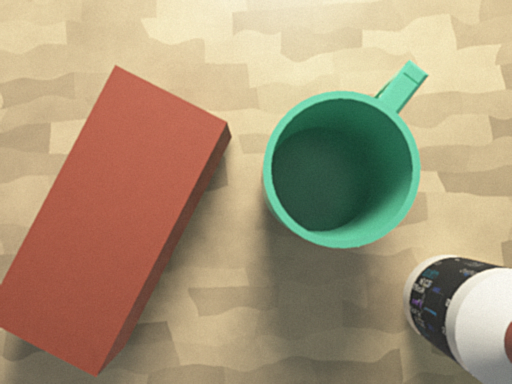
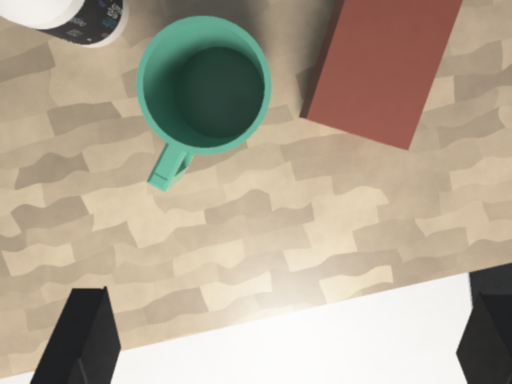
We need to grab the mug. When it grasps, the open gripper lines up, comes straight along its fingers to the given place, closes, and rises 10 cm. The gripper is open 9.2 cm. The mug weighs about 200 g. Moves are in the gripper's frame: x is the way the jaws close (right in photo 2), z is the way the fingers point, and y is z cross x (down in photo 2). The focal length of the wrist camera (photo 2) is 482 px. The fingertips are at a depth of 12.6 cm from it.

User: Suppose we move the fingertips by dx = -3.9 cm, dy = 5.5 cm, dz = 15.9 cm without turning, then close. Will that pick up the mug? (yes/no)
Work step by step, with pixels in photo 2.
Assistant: Open fingertips: (132, 171) and (285, 173)
Their height above the table: 6.4 cm
Way in: clear.
The fingers overlap it by 2.0 cm from their tips.
Width at the pads: 1.4 cm
Once gripped, the pads press on it head-on.
Weight: about 200 g
Center of mass: (209, 100)
The pads can hold that.
Answer: yes

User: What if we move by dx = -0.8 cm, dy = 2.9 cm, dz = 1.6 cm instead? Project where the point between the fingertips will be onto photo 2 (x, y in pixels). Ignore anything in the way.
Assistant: (259, 341)
